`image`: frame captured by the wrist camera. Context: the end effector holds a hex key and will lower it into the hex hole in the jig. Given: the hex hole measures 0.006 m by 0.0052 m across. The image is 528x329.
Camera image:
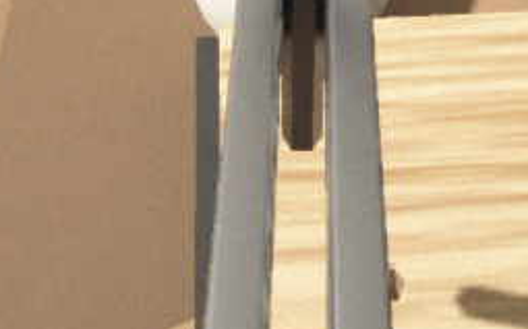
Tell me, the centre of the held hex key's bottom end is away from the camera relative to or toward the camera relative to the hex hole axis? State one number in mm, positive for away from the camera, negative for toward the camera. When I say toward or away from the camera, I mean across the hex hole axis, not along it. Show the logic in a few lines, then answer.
Bottom at (301, 136), hex hole at (387, 283)
Gap along the axis ≈ 33.5 mm
Pushed straight in, it lands at (299, 265)
Its miss has a component of 11.5 px away from the camera
Scale that way ≈ 6.29 px/mm
Offset = 11.5 / 6.29 = 1.8 mm
Answer: 1.8
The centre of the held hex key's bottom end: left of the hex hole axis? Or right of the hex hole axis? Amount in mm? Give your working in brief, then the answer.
Bottom at (301, 136), hex hole at (387, 283)
Gap along the axis ≈ 33.5 mm
Pushed straight in, it lands at (299, 265)
Its miss has a component of 88.4 px left
Scale that way ≈ 6.67 px/mm
Offset = 88.4 / 6.67 = 13.3 mm
Answer: 13.3 mm left
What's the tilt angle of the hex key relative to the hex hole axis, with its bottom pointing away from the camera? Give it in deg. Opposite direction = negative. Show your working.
If it were straight, the hex key would be seen about 34° from end-on
It's seen about 34° from end-on
Its top leans 34 - 34 = 0°
Answer: 0
